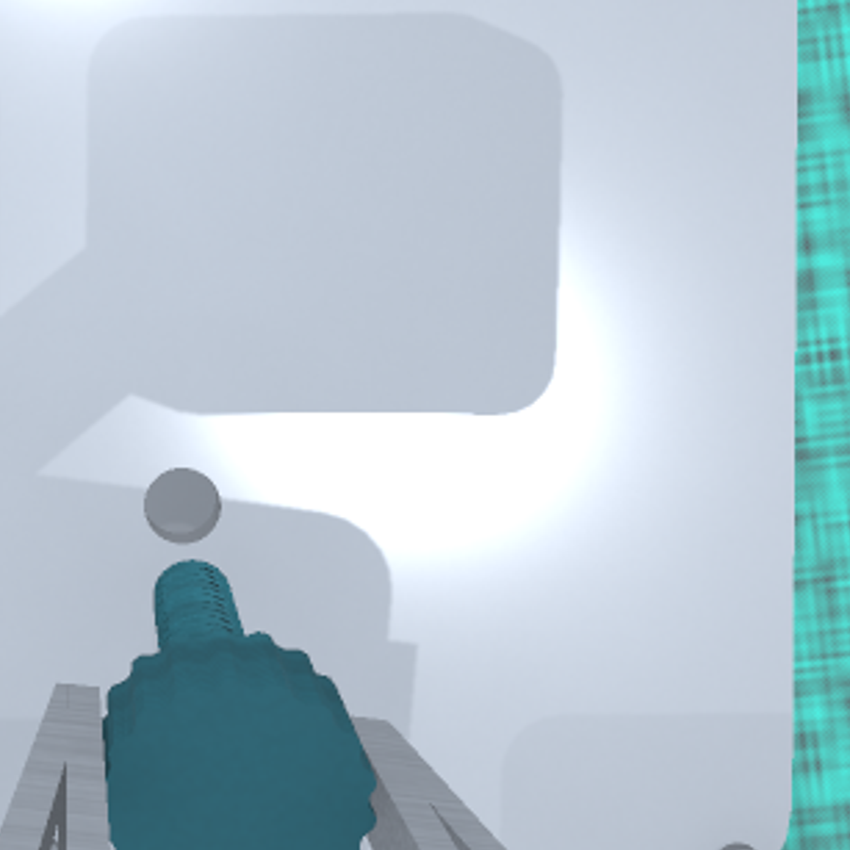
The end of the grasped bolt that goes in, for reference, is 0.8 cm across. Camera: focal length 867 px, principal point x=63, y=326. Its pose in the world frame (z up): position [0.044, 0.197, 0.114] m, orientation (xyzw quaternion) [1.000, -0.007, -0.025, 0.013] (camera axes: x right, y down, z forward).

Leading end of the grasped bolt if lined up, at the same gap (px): x=188, y=522
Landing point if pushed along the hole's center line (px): x=185, y=572
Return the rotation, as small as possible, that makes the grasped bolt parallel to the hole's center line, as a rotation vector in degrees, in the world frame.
[-10, 0, 0]
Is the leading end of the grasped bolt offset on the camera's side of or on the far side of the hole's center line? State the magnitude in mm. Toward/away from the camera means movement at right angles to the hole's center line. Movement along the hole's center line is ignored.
Far side, 7 mm
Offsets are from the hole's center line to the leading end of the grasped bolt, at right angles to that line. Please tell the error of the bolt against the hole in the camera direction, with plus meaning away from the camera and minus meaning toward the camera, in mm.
+7 mm
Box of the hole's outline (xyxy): [144, 468, 220, 543]
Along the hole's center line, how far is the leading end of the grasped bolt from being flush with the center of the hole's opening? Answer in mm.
Unclear when looking along the axis: roughly 4 to 15 mm. A look from the side would settle it.
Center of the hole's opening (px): x=182, y=505
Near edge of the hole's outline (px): x=170, y=469
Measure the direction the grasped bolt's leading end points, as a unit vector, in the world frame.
[-0.01, 0.18, -0.98]
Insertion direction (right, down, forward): [0.05, -0.03, 1.00]
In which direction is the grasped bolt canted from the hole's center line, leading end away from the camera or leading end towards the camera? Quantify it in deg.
Towards, 10.0°
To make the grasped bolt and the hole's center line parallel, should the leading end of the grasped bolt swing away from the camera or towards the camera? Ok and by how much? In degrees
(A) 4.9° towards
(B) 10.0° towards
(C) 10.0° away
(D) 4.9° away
C
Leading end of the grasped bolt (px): x=191, y=593
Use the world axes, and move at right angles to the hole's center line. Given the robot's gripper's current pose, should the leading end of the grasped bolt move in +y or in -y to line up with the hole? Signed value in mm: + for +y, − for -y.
7
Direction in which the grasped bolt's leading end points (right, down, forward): [0.04, -0.20, 0.98]
